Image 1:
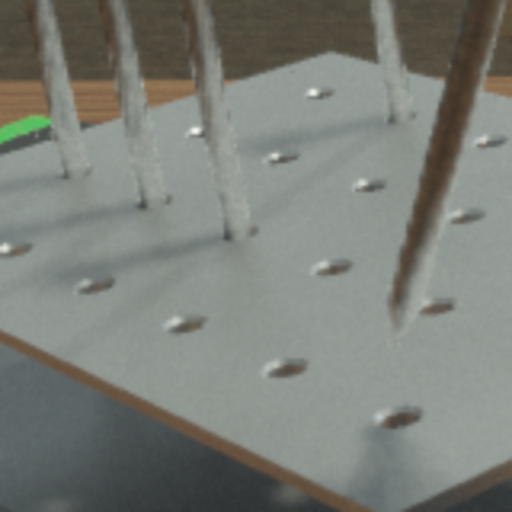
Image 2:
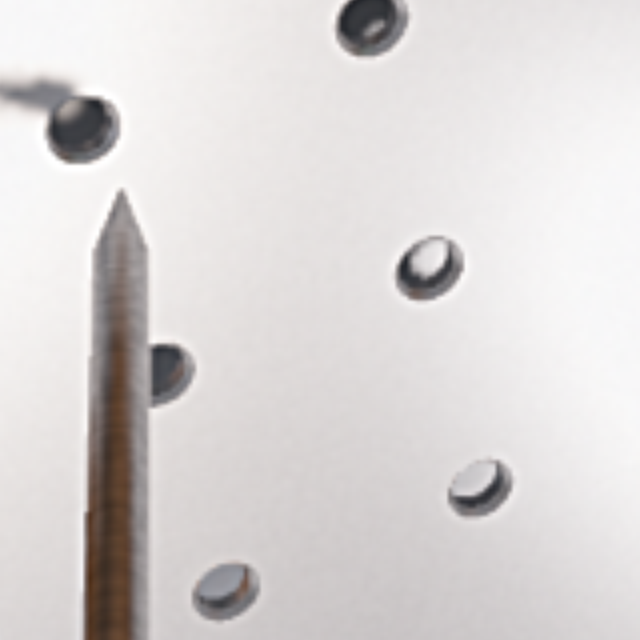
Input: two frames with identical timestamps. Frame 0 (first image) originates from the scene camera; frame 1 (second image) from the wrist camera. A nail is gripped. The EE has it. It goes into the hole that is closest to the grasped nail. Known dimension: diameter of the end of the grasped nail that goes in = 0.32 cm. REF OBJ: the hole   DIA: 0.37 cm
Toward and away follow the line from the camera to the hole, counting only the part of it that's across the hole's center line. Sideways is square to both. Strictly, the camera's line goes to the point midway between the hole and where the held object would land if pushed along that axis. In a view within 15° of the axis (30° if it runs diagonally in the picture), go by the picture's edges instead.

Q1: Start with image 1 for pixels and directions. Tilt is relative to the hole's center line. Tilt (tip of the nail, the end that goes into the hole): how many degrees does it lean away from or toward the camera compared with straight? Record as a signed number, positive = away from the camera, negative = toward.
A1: 10°

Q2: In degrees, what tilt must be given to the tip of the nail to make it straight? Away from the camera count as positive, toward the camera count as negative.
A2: -10°

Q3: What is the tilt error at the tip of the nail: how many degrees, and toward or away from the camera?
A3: 10° away from the camera

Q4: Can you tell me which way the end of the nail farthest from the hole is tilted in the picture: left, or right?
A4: Right

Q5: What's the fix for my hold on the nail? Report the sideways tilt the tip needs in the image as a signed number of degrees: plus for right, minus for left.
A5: 21°

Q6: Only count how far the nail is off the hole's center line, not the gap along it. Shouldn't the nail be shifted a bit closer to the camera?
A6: Yes

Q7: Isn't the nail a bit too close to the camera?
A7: No

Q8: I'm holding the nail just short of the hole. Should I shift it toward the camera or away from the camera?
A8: I should shift it toward the camera.
